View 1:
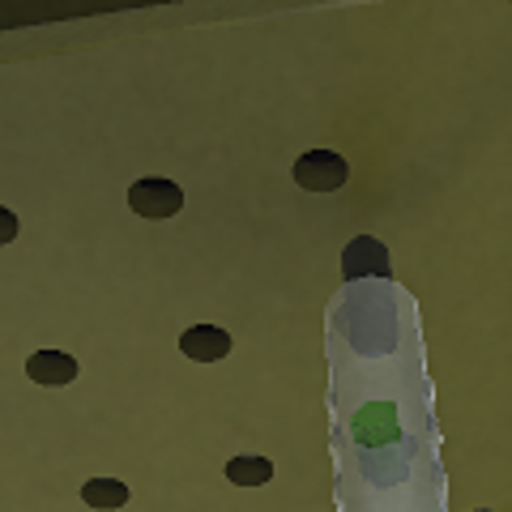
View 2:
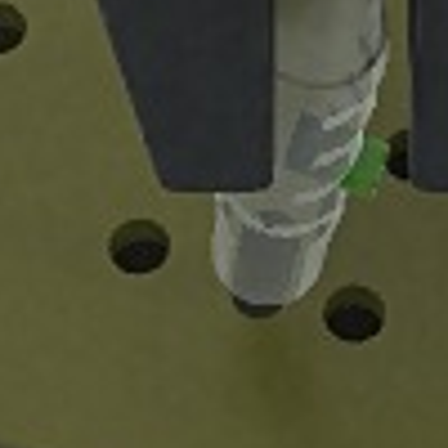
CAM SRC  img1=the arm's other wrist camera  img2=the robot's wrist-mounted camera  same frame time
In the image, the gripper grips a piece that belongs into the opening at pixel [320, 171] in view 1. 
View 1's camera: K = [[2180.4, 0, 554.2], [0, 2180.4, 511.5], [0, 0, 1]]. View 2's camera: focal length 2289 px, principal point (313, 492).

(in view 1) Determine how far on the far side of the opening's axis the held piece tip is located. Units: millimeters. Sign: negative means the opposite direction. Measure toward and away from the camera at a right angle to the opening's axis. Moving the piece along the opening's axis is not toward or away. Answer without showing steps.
6
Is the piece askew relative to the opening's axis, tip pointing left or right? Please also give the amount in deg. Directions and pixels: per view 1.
1 deg left
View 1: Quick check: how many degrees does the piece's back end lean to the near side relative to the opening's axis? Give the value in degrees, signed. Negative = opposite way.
8
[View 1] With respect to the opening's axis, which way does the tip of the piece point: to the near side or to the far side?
far side
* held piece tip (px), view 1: (364, 247)
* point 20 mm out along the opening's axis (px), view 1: (328, 341)
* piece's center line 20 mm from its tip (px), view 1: (380, 393)
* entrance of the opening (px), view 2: (354, 313)
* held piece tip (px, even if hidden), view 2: (256, 299)
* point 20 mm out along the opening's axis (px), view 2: (356, 191)
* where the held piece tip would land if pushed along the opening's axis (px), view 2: (258, 312)
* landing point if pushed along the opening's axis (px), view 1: (363, 228)
